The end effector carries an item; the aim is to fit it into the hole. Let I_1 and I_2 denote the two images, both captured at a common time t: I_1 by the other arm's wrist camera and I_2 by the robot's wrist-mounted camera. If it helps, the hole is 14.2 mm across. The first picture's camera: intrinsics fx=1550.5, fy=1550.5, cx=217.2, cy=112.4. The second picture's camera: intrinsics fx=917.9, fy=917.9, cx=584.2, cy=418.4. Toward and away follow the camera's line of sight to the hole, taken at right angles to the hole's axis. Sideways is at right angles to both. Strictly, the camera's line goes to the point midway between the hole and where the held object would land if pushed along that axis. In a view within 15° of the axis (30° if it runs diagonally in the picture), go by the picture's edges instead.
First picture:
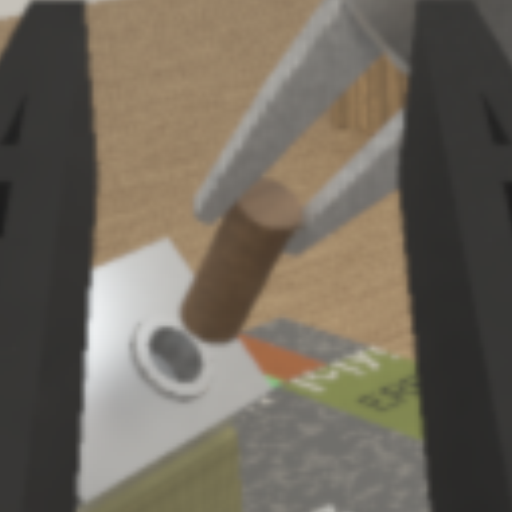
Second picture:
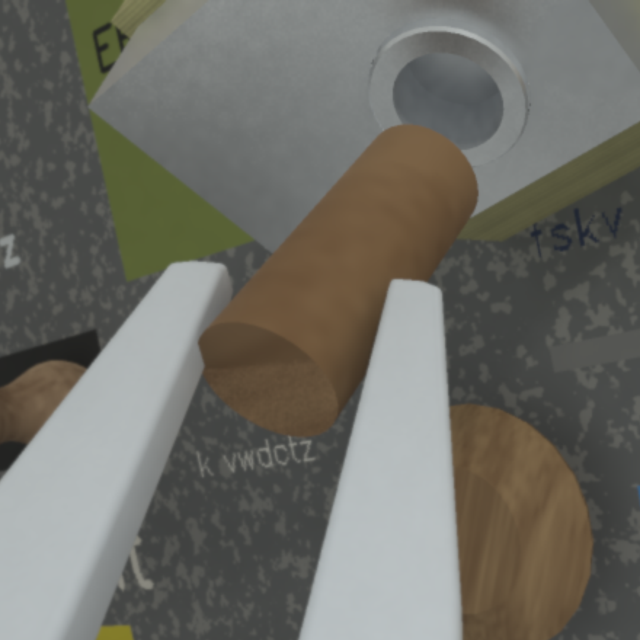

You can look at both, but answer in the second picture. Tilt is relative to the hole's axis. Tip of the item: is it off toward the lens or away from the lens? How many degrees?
Away from the lens, 2°
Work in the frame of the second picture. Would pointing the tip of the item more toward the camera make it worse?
No
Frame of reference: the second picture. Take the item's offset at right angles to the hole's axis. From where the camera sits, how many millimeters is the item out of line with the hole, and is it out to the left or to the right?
1 mm, to the left
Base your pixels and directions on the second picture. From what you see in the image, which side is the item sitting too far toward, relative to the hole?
The left
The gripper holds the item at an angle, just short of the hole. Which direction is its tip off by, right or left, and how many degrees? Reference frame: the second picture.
Right, 15 degrees
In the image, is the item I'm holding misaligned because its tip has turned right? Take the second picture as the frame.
Yes
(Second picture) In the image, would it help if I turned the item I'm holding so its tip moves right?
No
